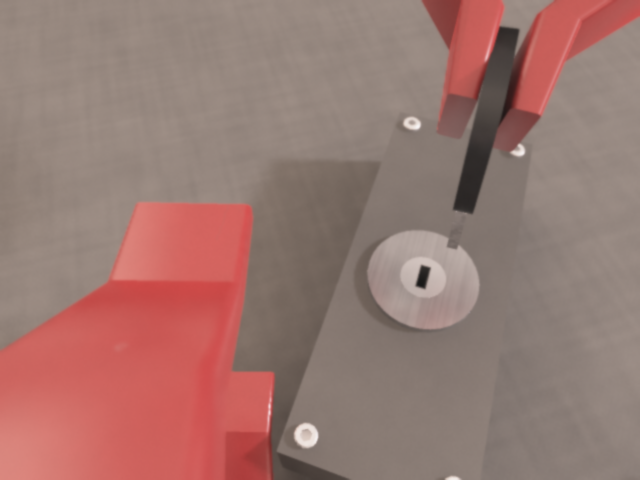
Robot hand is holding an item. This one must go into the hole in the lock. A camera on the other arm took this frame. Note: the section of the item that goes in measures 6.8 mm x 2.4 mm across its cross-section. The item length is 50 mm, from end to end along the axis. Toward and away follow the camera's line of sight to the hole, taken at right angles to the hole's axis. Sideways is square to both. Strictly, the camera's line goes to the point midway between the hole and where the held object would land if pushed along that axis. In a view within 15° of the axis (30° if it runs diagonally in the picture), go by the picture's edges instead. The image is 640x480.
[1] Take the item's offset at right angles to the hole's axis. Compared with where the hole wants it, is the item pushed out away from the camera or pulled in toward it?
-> Pulled in
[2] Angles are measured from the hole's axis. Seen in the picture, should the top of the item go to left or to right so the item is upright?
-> right
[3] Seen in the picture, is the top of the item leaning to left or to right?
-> left
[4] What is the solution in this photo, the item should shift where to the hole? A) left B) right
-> A
